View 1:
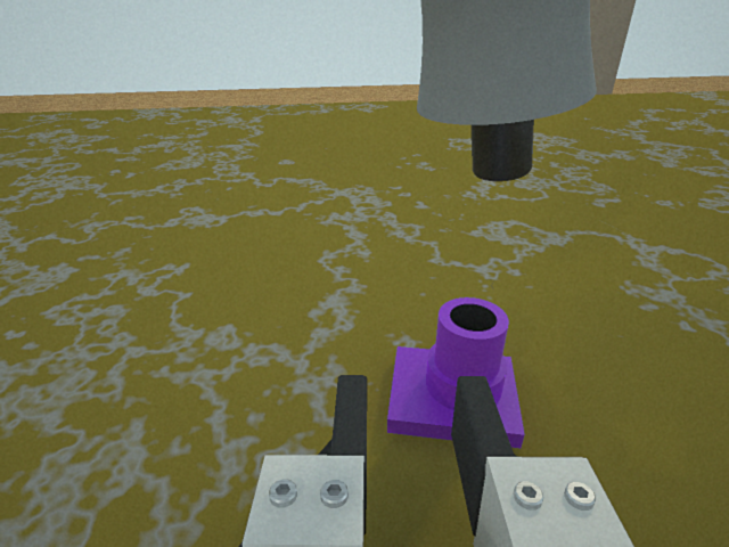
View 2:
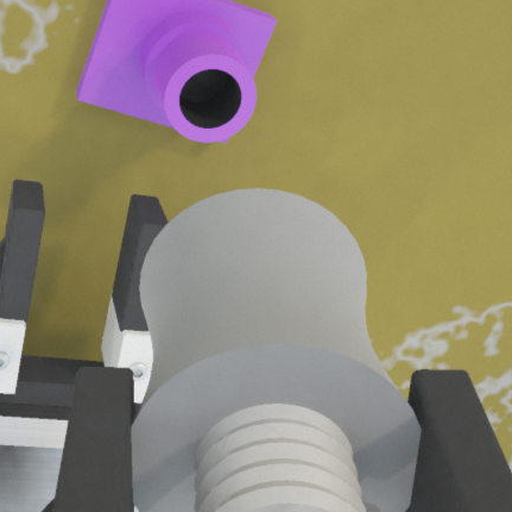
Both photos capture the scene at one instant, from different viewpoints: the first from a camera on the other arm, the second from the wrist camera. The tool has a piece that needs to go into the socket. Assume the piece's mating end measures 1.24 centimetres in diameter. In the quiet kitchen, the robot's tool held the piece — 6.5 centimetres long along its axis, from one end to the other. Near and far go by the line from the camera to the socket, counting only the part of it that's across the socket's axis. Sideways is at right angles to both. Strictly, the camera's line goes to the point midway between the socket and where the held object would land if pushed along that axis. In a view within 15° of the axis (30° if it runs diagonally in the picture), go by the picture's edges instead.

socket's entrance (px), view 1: (473, 317)
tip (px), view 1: (501, 170)
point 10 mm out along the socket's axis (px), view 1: (477, 287)
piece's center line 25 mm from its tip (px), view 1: (502, 44)
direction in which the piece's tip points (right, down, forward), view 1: [0.16, 0.82, 0.54]
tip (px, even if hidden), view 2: (246, 238)
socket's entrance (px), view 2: (210, 99)
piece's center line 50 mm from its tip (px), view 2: (272, 457)
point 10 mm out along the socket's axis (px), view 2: (219, 117)
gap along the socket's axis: 45.0 mm
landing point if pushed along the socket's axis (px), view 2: (200, 131)
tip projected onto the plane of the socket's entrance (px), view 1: (476, 333)
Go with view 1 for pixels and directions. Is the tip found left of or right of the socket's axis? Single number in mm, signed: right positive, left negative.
1.6
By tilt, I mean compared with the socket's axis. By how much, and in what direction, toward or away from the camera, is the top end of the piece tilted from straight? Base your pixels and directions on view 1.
4° toward the camera
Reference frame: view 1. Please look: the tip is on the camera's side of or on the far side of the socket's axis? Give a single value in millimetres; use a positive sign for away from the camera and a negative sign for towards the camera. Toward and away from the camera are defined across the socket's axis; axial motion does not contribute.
-7.1
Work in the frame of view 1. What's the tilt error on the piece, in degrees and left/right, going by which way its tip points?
8° right
